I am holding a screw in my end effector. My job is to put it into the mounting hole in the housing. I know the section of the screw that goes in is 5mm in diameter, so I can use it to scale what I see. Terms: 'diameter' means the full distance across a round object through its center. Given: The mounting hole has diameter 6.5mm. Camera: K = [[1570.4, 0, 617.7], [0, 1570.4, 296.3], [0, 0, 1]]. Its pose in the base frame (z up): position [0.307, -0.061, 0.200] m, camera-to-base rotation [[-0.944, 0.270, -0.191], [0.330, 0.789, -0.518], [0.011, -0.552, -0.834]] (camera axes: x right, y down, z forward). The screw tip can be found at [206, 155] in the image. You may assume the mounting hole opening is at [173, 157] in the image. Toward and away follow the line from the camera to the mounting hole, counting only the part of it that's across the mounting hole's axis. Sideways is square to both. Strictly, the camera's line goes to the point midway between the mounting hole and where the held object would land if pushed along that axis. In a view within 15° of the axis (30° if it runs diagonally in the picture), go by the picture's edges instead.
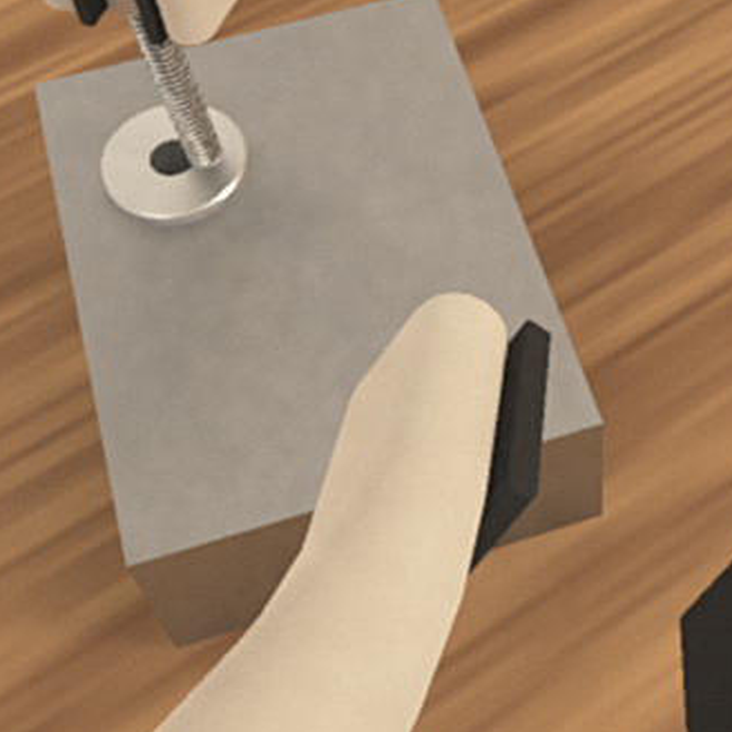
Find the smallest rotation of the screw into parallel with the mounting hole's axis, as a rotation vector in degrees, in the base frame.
[-2, -3, 0]
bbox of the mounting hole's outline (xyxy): [149, 139, 196, 176]

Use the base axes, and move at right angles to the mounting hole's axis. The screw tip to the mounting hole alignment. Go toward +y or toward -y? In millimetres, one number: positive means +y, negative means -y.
-1.4
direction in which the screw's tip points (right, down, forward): [0.05, 0.57, 0.82]

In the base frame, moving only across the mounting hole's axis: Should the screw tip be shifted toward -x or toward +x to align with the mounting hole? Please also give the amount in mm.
+x, 4.4 mm
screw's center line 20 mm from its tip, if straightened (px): [173, 57]
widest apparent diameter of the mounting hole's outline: 48 px
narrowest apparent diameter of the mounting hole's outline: 36 px
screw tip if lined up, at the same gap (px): [172, 156]
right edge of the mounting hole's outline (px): [196, 150]
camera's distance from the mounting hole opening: 22.7 cm

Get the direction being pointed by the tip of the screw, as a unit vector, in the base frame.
[-0.05, 0.04, -1.00]
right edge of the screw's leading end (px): [223, 149]
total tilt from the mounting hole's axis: 3.8 degrees
